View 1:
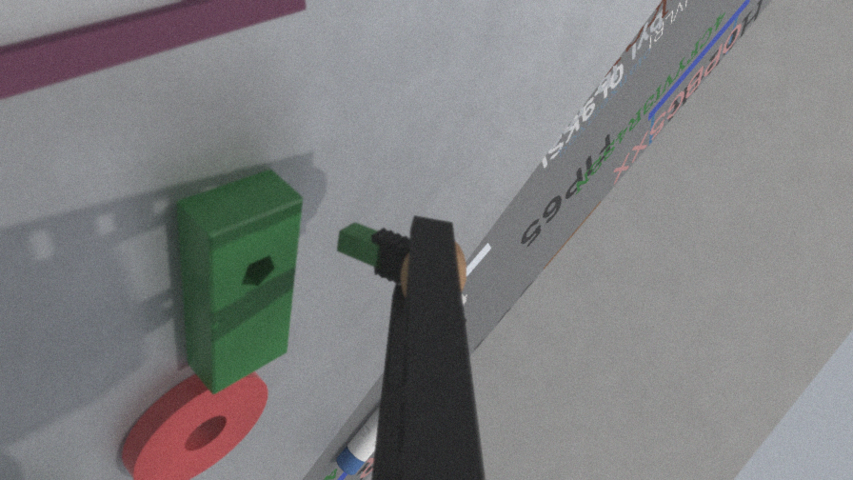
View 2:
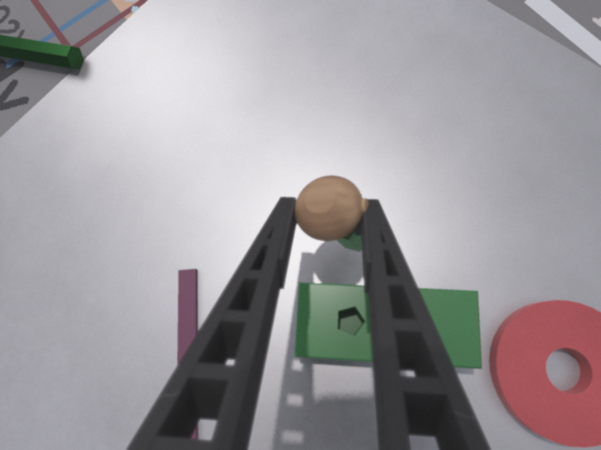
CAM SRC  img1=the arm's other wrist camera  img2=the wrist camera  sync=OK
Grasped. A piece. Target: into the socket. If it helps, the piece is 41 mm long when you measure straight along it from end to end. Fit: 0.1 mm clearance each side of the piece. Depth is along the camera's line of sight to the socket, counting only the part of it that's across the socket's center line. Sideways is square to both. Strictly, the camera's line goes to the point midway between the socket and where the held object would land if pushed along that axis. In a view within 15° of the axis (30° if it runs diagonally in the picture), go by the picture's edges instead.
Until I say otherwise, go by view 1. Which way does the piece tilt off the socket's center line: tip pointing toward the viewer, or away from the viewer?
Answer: Away
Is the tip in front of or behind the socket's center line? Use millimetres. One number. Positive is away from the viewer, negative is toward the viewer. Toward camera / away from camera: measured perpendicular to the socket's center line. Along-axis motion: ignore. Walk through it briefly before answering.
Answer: Tip at (347, 238), socket at (258, 271)
Gap along the axis ≈ 1.7 mm
Pushed straight in, it lands at (344, 235)
Its miss has a component of 34.8 px away from the viewer
Scale that way ≈ 1.9 px/mm
Offset = 34.8 / 1.9 = 18.3 mm
Final answer: +18.3
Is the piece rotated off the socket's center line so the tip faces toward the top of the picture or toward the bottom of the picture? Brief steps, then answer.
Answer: Tip at (347, 238)
20 mm back along its center line: (398, 259)
If it were straight, that would be at (392, 278)
The difference has a component of 17.1 px toward the top of the picture
At about 3.48 px/mm, that's 17.1 / 3.48 = 4.9 mm
Its rear end leans asin(4.9 / 20) = 14° that way, so its tip points toward the bottom of the picture
Final answer: Down
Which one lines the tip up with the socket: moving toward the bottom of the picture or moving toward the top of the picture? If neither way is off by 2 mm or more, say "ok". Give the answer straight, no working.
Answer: Down
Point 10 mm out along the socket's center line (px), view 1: (280, 294)
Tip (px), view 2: (356, 239)
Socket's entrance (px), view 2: (350, 320)
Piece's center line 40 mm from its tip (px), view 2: (320, 199)
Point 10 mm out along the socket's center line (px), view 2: (350, 319)
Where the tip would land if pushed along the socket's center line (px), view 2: (356, 240)
